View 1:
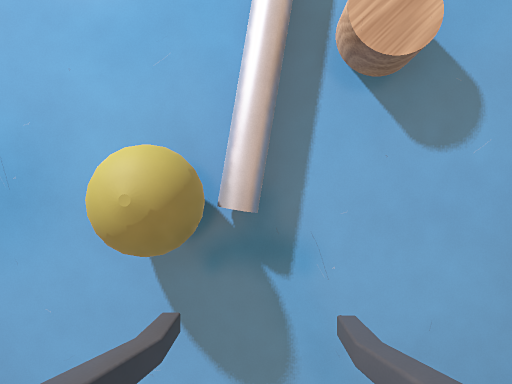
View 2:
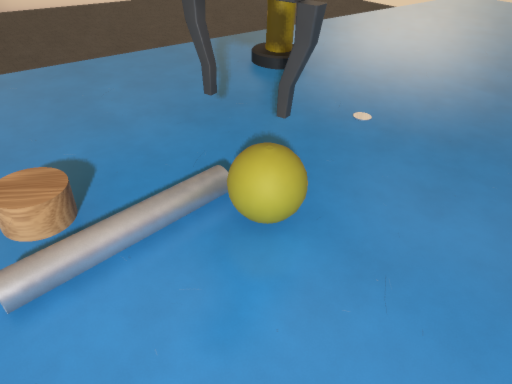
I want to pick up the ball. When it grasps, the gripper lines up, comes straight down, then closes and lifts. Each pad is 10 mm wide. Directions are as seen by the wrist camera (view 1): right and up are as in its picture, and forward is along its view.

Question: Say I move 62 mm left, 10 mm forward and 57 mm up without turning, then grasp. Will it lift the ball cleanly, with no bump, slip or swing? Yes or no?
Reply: No
